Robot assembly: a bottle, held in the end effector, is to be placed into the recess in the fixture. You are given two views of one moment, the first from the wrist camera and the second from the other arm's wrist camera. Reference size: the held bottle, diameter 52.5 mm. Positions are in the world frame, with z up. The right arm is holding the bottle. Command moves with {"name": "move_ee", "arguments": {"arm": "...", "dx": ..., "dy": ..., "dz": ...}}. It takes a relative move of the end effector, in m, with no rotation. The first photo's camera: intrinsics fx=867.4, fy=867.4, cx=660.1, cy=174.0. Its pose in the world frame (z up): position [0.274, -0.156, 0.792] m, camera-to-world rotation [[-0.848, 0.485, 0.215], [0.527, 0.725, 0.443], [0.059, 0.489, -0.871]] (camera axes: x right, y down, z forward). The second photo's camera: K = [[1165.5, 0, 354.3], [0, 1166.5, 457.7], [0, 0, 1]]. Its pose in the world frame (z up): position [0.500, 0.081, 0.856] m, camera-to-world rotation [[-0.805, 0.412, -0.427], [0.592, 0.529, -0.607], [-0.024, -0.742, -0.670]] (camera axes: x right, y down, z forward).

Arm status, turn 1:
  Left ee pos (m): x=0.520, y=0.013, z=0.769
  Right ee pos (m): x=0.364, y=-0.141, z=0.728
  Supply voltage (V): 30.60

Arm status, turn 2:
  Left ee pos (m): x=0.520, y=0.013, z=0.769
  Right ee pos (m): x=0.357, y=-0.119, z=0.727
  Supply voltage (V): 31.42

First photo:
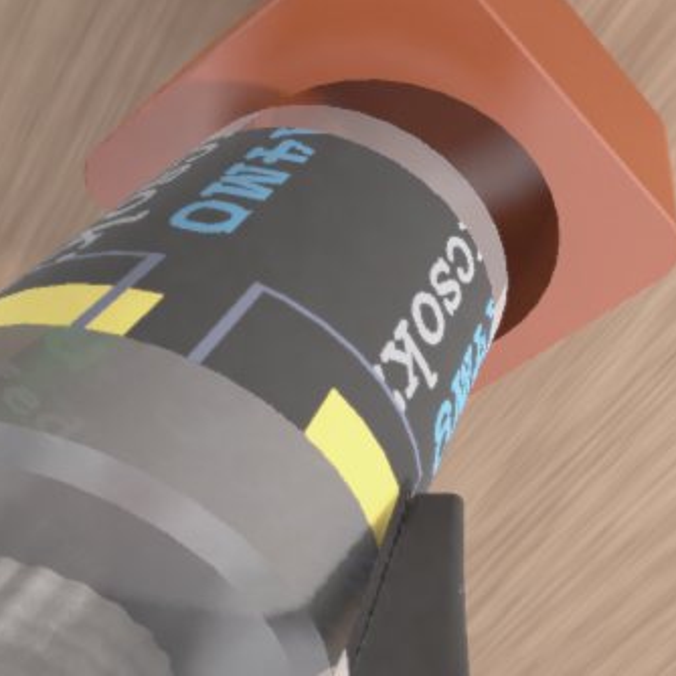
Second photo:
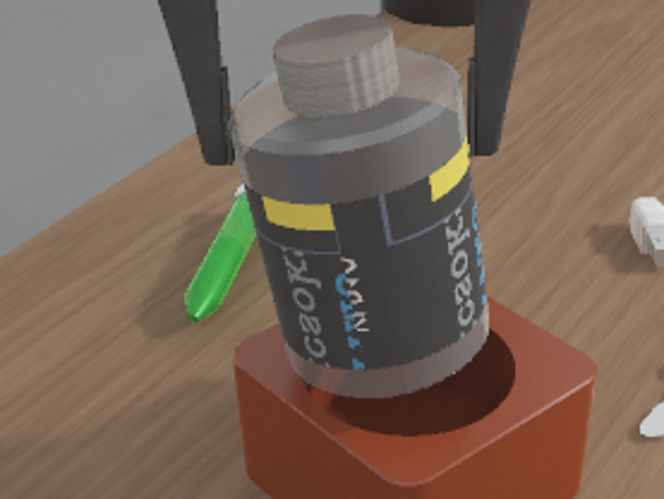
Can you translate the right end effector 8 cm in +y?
{"name": "move_ee", "arguments": {"arm": "right", "dx": 0.000, "dy": 0.080, "dz": 0.000}}
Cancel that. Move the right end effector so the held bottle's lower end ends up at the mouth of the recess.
{"name": "move_ee", "arguments": {"arm": "right", "dx": -0.004, "dy": 0.004, "dz": -0.008}}
